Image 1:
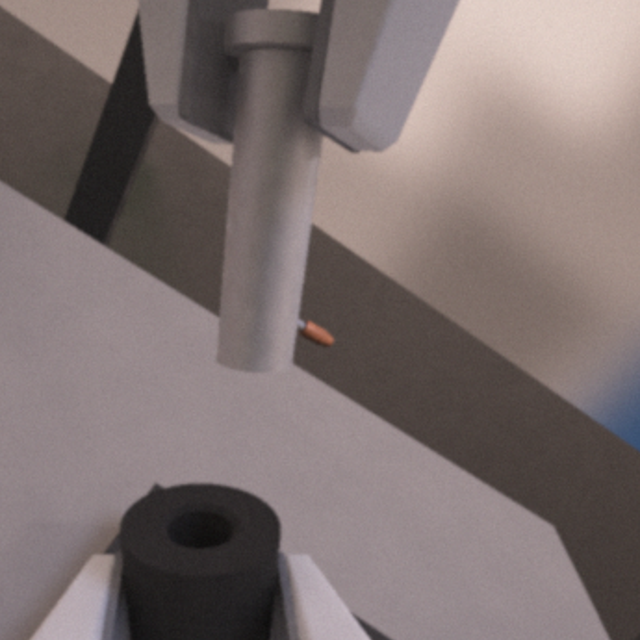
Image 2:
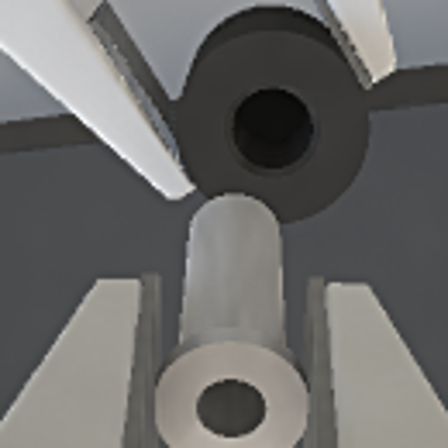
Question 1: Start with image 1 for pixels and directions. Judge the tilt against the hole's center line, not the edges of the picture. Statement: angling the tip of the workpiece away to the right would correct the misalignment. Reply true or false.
true
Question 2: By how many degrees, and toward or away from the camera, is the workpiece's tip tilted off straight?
8 degrees, toward the camera.
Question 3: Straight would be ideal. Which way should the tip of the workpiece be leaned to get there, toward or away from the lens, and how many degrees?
Away from the lens, 8°
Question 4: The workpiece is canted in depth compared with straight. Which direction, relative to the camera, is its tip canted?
Toward the camera
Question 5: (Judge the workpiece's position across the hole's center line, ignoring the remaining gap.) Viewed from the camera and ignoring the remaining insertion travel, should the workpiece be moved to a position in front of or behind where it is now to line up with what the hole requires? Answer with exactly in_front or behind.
in_front
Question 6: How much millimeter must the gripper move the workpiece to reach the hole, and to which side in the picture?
5.8 mm to the left
